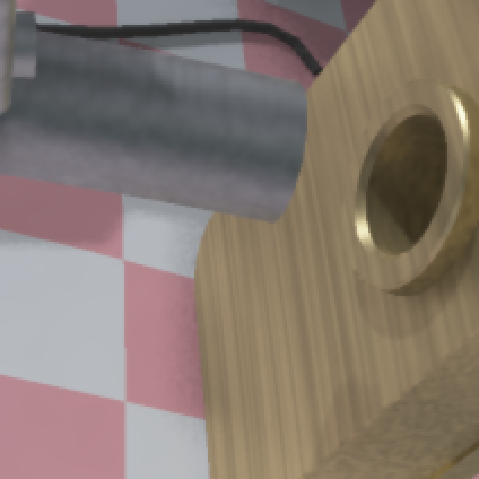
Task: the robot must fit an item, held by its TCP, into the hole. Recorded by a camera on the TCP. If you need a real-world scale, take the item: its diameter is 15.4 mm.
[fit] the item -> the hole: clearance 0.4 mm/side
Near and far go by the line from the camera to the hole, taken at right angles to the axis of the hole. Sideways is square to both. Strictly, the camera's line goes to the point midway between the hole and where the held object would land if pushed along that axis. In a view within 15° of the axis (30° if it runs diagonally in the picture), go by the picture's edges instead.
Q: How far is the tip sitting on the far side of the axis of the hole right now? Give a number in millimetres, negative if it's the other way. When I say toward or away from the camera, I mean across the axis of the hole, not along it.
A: 1.3
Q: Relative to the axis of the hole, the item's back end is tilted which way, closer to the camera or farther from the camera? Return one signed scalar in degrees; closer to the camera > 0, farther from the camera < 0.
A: -11
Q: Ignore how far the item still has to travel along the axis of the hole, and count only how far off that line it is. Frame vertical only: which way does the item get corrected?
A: Toward the top
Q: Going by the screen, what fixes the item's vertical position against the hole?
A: Bring it higher
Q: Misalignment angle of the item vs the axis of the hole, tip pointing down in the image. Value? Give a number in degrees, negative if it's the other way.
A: -4
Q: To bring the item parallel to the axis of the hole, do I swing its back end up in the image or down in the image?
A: up
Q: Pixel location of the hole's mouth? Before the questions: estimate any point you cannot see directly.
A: (399, 182)
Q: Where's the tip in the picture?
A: (283, 152)
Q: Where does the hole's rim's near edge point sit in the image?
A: (437, 194)
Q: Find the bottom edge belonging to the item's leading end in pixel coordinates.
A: (269, 222)
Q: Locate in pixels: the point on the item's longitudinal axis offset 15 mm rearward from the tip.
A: (145, 124)
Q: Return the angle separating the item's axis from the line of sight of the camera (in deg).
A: 75
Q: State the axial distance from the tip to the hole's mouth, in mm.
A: 13.8
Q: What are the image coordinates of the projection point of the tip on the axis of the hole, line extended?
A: (290, 147)
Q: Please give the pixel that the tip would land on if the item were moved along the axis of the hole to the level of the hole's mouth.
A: (391, 185)
